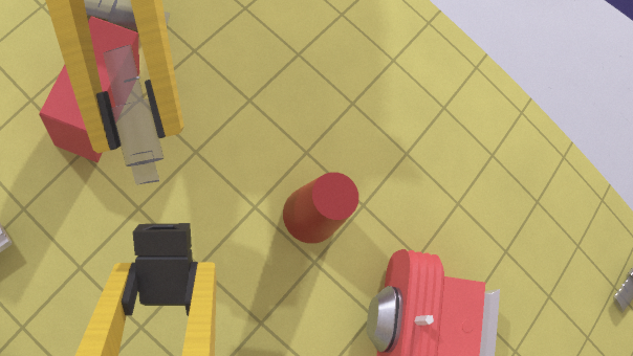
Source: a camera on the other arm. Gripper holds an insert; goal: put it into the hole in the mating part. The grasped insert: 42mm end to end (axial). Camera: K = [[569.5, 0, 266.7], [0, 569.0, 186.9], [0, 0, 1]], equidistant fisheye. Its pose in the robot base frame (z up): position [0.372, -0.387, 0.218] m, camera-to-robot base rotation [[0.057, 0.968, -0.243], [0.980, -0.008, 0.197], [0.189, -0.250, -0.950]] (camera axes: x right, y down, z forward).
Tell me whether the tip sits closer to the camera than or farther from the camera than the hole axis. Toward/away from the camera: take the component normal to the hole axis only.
farther
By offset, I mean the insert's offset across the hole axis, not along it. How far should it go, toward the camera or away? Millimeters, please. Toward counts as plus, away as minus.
+8.9 mm
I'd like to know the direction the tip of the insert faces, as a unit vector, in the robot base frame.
[0.88, 0.25, -0.41]
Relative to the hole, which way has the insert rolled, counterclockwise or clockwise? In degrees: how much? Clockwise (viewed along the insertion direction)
21° clockwise
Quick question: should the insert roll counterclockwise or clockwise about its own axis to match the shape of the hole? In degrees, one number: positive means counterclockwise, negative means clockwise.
21
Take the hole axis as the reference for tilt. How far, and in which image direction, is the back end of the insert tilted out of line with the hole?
11° to the left
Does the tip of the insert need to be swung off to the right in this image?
No.
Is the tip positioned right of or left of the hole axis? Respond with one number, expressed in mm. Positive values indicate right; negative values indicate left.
-2.5
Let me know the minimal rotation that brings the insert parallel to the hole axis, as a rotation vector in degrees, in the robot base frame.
[-5, 2, -10]
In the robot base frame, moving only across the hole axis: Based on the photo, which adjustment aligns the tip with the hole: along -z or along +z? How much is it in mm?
8.0 mm +z
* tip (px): (150, 181)
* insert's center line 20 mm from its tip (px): (133, 118)
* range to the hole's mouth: 17.0 cm
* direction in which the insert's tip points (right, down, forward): [0.22, 0.95, 0.22]
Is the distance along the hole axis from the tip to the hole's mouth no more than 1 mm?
no
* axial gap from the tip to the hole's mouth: 12.2 mm
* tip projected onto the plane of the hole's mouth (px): (152, 220)
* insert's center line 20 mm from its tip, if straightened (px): (145, 116)
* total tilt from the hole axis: 11°
